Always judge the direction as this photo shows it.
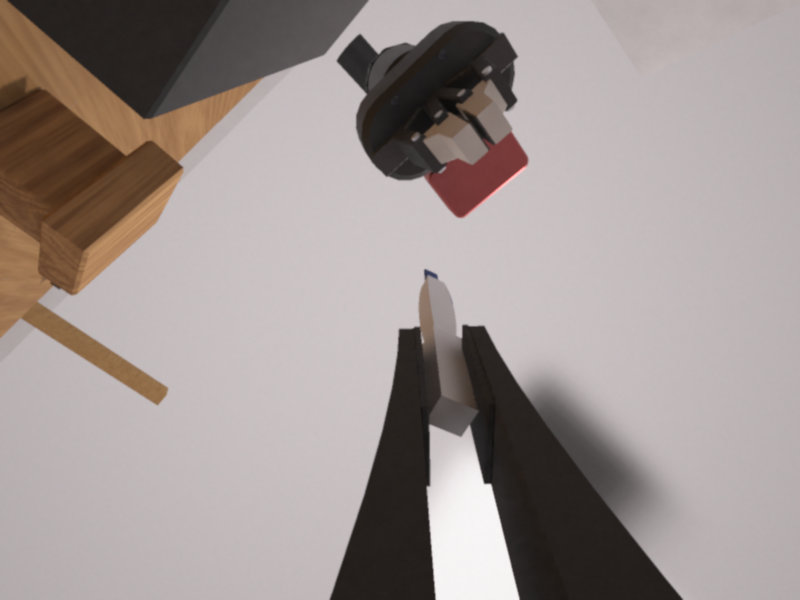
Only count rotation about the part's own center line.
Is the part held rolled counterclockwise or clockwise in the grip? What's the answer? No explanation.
clockwise
